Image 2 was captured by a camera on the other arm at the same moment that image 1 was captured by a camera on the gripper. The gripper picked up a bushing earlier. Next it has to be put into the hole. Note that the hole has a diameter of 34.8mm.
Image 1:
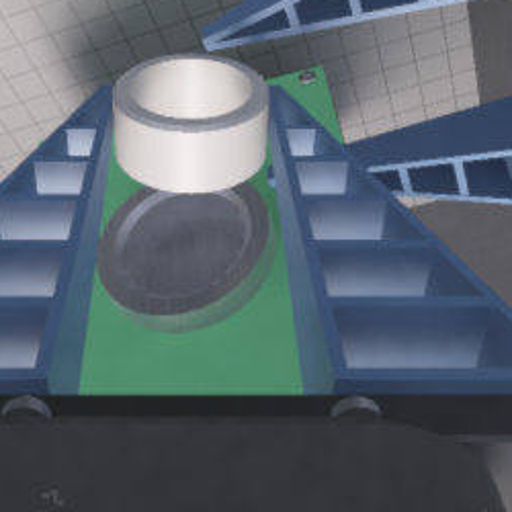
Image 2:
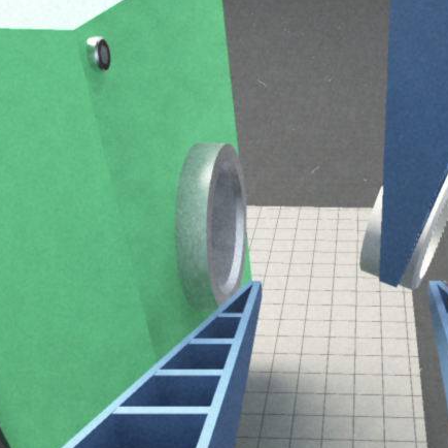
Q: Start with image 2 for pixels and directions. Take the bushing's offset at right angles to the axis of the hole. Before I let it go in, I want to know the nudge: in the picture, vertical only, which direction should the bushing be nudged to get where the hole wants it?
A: Down
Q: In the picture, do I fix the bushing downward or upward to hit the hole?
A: Fix it downward in the picture.
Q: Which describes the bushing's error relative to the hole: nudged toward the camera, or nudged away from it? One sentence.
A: It's nudged toward the camera.
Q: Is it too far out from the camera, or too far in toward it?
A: Too far in toward the camera, 22.2 mm.
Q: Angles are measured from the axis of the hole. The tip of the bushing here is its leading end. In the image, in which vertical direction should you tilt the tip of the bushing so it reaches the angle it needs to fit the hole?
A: Down
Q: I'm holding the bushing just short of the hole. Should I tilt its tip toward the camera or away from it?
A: Toward the camera.
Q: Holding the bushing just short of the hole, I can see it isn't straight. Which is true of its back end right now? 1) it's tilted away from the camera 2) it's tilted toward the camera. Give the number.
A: 2
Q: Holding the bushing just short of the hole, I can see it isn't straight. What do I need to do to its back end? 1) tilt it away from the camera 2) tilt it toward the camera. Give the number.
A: 1
